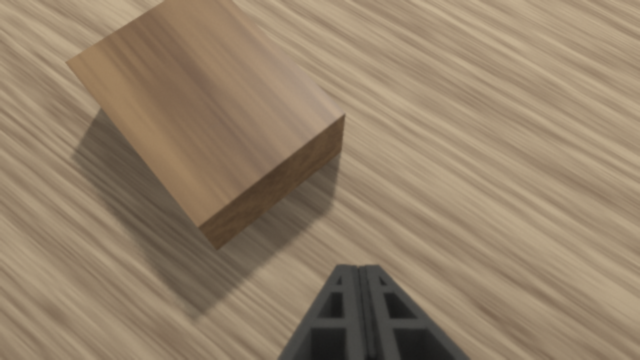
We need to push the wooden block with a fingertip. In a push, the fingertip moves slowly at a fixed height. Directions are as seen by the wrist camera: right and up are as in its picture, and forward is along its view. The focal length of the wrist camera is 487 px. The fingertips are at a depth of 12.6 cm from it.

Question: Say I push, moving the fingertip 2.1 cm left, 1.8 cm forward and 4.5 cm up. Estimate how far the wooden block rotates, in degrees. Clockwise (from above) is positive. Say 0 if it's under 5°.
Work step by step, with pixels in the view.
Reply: The push goes from (357, 271) to (282, 109).
In the view, it goes mostly up.
The center of mass is at (211, 109).
The push's line passes right of the center of mass.
Pushing up, right of the center of mass, turns it counterclockwise.
Answer: -18
